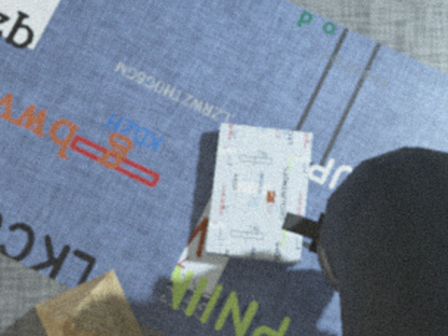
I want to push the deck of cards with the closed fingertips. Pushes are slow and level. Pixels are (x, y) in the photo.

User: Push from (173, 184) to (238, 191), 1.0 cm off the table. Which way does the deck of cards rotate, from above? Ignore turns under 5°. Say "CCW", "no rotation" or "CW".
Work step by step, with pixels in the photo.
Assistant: In the photo, it goes mostly right.
The center of mass is at (259, 193).
The push's line passes through the center of mass.
Pushing right, through the center of mass, slides it with almost no turn.
Answer: no rotation
